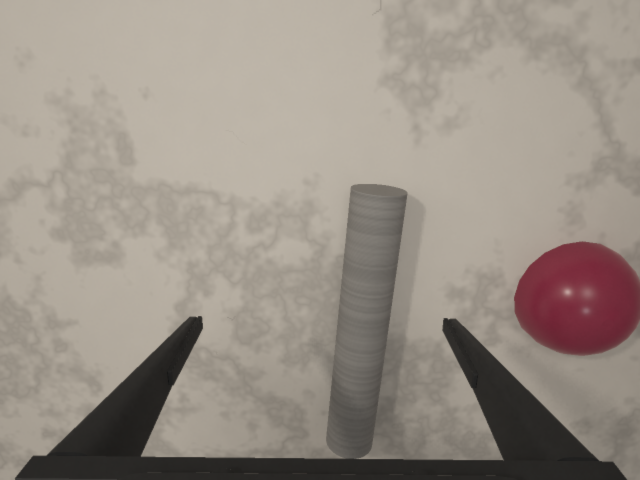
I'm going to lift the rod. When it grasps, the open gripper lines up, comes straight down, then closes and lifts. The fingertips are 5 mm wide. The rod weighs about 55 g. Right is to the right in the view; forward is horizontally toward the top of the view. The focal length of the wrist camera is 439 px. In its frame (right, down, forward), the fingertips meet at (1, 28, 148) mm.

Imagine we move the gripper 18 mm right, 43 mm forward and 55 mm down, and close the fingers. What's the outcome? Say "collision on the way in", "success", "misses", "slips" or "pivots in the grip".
misses

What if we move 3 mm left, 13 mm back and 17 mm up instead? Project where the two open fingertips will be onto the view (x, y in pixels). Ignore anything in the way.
(181, 386) and (441, 388)
